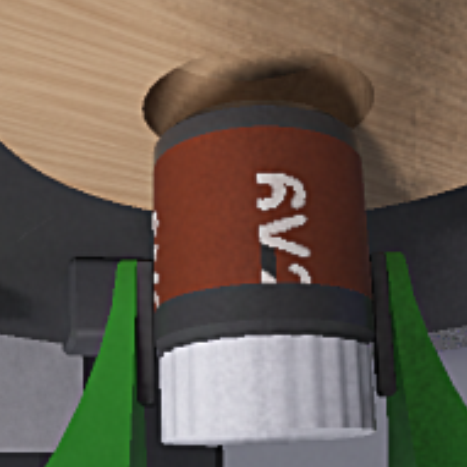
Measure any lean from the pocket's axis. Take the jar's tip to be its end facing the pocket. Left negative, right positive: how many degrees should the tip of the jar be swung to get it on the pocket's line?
-2°

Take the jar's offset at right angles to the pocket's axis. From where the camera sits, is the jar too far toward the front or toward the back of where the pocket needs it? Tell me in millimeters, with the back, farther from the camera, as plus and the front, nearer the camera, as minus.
+8.5 mm

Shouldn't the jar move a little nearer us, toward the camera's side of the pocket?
Yes

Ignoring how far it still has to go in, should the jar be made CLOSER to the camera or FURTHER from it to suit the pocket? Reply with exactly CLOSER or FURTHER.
CLOSER

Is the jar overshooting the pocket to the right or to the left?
left

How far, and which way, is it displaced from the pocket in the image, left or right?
0.7 mm left

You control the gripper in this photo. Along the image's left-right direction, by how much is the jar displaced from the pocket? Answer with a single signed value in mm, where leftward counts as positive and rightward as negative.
+0.7 mm
